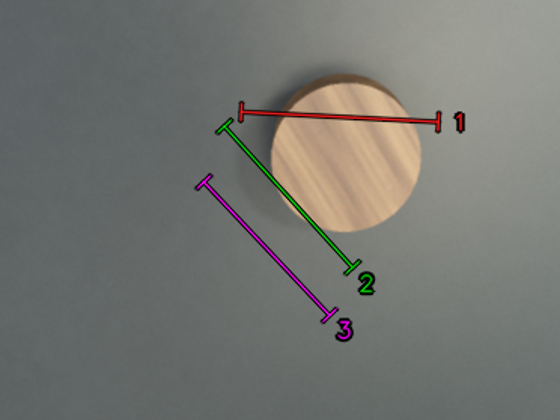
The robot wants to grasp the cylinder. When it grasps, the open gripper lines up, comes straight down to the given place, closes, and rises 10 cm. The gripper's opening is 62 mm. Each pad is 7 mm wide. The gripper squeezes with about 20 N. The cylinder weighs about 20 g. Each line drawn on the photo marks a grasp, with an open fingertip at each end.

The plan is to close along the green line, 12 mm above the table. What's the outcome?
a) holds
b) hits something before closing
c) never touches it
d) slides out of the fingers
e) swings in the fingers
d
